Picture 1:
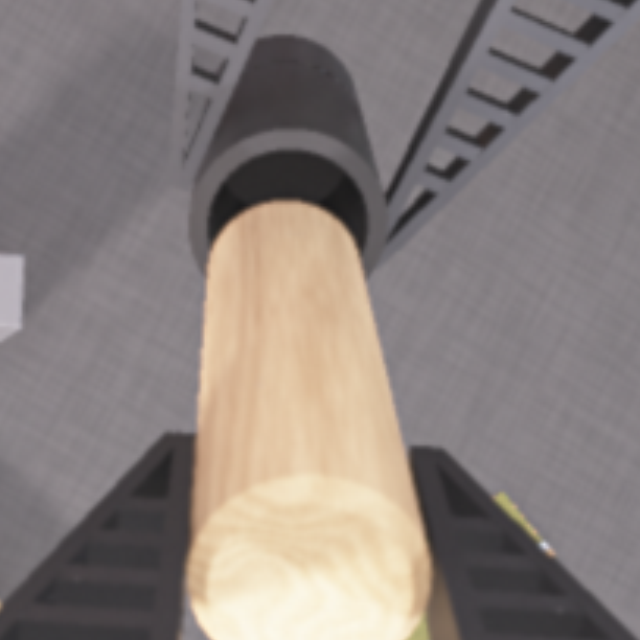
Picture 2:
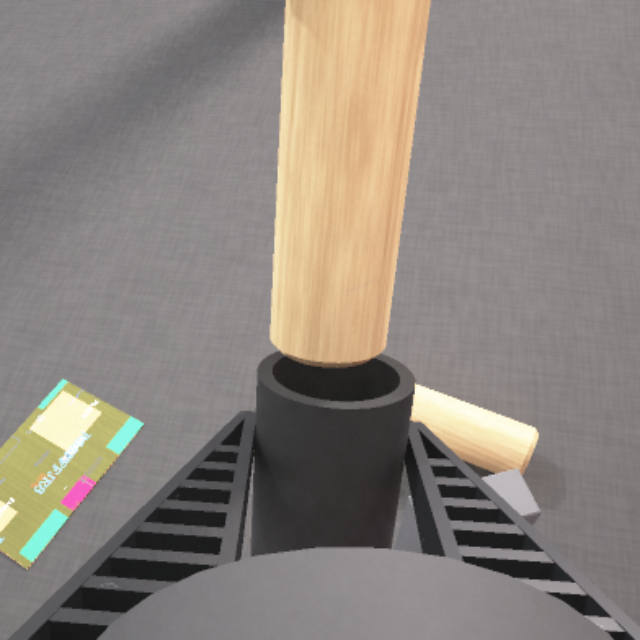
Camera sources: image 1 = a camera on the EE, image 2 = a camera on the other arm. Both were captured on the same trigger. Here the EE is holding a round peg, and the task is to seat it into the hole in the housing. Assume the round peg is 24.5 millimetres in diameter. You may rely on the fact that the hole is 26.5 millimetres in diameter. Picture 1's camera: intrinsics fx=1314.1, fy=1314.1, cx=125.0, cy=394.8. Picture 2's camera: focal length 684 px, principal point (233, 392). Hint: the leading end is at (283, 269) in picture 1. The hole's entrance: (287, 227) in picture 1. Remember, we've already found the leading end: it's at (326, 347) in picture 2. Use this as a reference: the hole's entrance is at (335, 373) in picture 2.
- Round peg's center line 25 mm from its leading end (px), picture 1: (288, 328)
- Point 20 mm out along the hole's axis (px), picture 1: (290, 272)
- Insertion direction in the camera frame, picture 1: [0.09, -0.45, 0.89]
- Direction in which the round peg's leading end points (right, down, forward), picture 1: [0.08, -0.43, 0.90]
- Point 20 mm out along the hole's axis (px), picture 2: (344, 280)
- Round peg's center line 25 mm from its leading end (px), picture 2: (336, 231)
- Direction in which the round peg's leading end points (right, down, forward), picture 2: [-0.02, 0.89, 0.46]
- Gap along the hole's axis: 0.33 cm
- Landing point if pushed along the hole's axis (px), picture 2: (325, 361)
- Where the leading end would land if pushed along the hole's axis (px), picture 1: (283, 262)

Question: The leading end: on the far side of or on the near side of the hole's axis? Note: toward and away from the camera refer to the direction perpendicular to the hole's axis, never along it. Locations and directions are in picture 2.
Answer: Far side

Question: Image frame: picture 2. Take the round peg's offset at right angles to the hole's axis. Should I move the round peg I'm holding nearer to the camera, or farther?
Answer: I should move it nearer.

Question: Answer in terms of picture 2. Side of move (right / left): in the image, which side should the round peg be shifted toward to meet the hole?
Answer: Right

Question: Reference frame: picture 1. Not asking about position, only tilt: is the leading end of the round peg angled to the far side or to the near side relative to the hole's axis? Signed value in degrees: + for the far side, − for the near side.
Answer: 1.4
